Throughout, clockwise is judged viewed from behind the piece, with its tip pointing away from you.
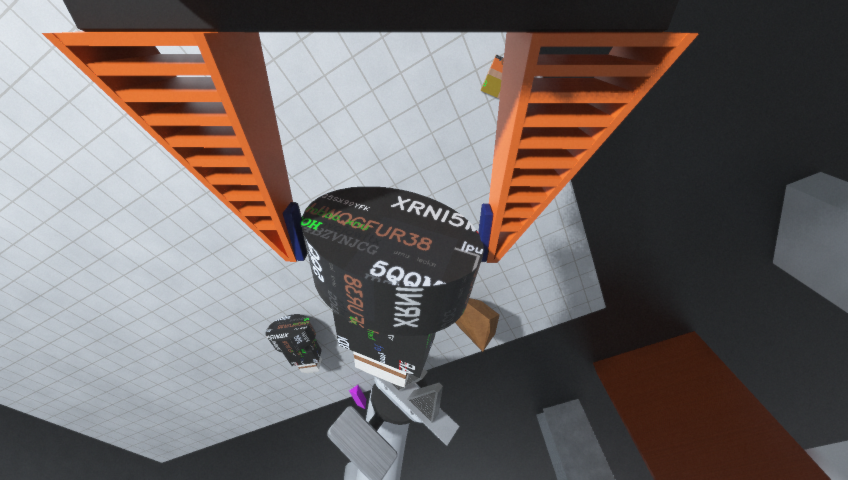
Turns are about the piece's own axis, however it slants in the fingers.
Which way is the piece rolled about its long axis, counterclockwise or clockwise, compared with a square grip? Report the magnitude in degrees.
19.1° clockwise

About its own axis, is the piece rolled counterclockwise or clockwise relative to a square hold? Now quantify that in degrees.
19.1° clockwise
